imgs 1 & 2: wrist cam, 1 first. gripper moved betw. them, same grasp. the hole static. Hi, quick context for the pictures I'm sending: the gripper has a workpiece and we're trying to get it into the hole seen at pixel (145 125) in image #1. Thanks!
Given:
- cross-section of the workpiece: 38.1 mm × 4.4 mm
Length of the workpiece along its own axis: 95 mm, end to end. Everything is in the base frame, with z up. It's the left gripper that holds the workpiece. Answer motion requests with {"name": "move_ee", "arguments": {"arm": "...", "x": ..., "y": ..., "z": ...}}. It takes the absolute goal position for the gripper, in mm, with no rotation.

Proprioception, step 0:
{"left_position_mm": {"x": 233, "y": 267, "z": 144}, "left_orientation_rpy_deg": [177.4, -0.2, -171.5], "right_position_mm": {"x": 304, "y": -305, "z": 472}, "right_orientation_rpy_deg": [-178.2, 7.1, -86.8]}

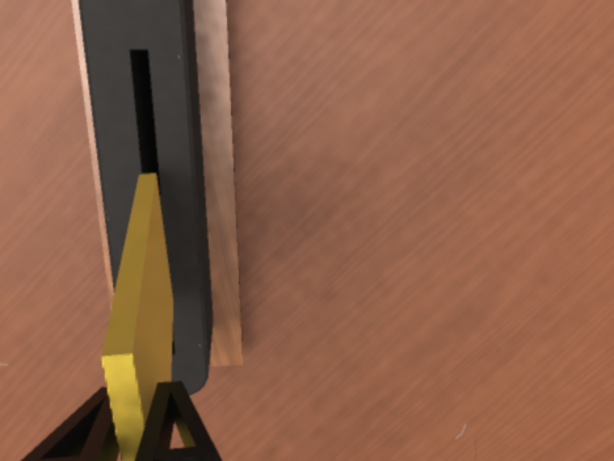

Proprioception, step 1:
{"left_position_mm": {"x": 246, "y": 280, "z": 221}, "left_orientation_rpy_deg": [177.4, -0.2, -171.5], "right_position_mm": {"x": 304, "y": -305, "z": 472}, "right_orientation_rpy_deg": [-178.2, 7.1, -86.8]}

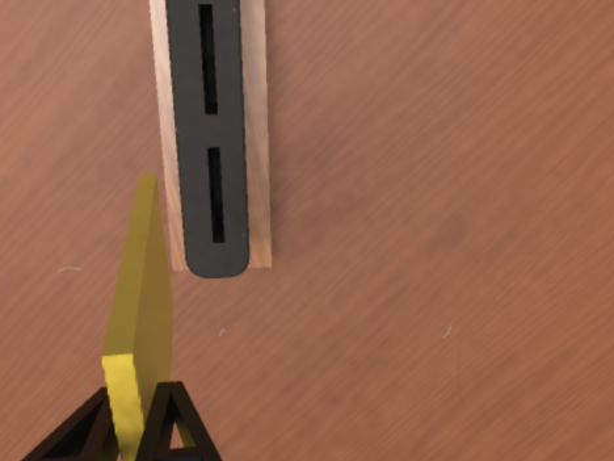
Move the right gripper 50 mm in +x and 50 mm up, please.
{"name": "move_ee", "arguments": {"arm": "right", "x": 354, "y": -305, "z": 522}}

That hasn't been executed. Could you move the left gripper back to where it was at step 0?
{"name": "move_ee", "arguments": {"arm": "left", "x": 233, "y": 267, "z": 144}}
